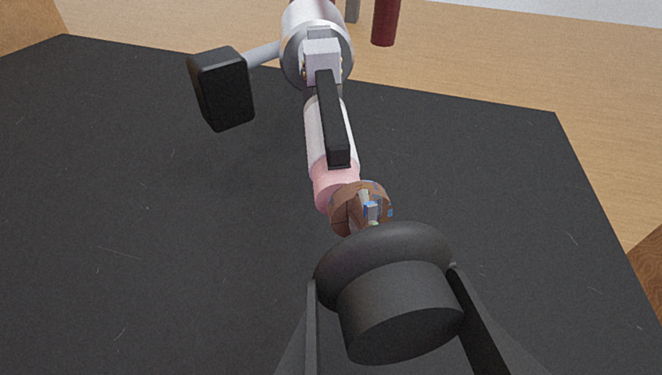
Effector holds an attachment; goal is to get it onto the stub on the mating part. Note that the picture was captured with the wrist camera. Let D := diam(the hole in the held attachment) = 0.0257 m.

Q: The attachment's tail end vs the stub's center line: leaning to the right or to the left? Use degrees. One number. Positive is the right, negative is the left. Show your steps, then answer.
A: Leading end at (356, 203)
50 mm back along its center line: (390, 293)
If it were straight, that would be at (377, 299)
The difference has a component of 13.2 px to the right
At about 2.6 px/mm, that's 13.2 / 2.6 = 5.1 mm
Its tail end leans asin(5.1 / 50) = 6° that way, so its leading end points to the left
Answer: 6
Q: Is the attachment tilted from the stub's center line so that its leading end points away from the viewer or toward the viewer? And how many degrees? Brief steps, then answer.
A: Leading end at (356, 203)
50 mm back along its center line: (390, 293)
If it were straight, that would be at (377, 299)
The difference has a component of 2.2 px toward the viewer
At about 1.14 px/mm, that's 2.2 / 1.14 = 1.9 mm
Its tail end leans asin(1.9 / 50) = 2° that way, so its leading end points away from the viewer
Answer: 2° away
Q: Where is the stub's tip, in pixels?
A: (339, 200)
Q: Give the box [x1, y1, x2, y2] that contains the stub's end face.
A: [315, 183, 363, 216]
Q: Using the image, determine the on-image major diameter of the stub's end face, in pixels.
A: 49
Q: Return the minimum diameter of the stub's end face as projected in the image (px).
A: 33
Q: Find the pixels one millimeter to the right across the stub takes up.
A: 2.0
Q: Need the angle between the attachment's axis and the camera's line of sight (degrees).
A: 48
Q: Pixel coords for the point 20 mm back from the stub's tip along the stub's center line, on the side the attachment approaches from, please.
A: (345, 232)
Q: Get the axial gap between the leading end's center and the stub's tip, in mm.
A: 3.0
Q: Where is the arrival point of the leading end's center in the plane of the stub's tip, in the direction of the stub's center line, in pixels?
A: (355, 198)
